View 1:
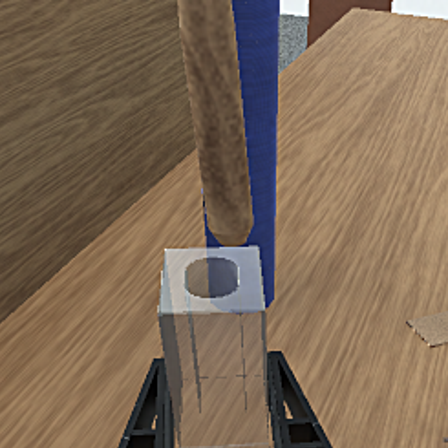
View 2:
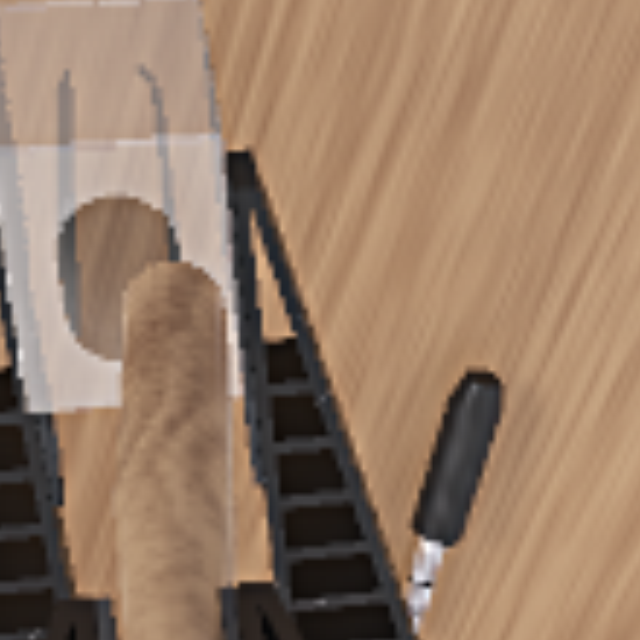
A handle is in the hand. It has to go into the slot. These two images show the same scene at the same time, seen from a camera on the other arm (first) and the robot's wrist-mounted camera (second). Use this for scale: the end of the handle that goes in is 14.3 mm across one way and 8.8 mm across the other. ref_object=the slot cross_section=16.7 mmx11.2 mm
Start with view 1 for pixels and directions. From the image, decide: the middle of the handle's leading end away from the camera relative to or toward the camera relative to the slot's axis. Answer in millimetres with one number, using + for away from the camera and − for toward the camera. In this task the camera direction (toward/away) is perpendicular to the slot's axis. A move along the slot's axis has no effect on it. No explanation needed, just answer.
0.2
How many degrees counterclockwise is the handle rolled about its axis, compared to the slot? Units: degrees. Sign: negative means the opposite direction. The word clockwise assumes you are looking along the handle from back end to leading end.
0
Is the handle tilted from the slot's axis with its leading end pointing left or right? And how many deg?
3° right
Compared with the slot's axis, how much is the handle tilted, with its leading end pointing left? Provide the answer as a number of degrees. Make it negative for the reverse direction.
-3
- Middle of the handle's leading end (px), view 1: (232, 236)
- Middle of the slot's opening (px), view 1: (211, 276)
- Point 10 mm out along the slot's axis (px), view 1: (207, 231)
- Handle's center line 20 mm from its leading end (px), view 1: (220, 133)
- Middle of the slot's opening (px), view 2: (121, 280)
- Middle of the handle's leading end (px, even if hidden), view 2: (177, 315)
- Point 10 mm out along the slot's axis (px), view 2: (124, 330)
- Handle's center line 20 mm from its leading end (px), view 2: (176, 426)
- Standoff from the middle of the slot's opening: 8.6 mm
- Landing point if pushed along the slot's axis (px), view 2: (173, 273)
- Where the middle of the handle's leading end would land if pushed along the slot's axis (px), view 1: (235, 275)
